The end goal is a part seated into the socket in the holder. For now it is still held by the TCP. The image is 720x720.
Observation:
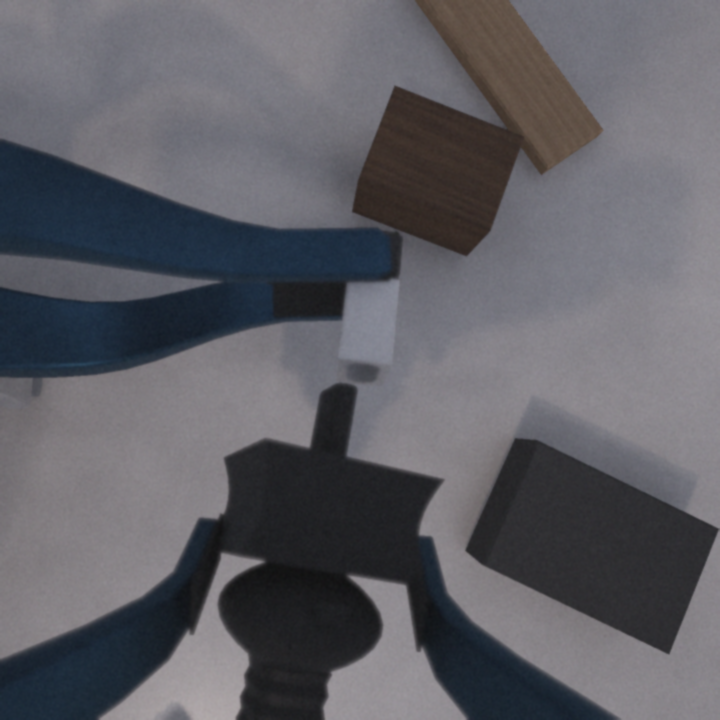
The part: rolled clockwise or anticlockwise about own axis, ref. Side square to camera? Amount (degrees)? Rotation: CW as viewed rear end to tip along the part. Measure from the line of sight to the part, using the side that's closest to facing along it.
clockwise, 17.9°
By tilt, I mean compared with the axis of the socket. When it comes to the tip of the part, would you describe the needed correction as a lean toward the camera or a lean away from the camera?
Toward
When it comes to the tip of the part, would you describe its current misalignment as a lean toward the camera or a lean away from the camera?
Away
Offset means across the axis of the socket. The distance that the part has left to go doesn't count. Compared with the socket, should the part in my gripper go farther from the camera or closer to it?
It should go closer to the camera.
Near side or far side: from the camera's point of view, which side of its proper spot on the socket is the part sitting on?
Far side
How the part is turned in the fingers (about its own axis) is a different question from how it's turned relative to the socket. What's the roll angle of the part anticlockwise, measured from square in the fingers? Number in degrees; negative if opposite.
-18.3
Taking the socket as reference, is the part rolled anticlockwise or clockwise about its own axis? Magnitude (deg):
clockwise, 18.2°
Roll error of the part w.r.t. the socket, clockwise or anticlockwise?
clockwise
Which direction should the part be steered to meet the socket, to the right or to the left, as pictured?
It should be steered to the right.
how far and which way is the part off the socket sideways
3.7 mm left
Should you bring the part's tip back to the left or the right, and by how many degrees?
The left, 3.8°
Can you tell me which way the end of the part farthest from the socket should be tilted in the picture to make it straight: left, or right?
Right
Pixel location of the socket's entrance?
[362, 373]
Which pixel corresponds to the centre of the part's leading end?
[338, 390]
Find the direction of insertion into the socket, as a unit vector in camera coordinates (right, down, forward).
[0.10, -0.96, 0.26]
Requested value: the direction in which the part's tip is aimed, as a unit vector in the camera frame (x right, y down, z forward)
[0.16, -0.94, 0.30]
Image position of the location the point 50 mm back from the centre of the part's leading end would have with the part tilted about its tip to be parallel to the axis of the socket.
[303, 703]
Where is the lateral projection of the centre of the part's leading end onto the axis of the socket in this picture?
[360, 390]
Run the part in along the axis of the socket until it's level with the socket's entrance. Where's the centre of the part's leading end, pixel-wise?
[340, 373]
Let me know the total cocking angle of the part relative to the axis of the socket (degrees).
4.4°
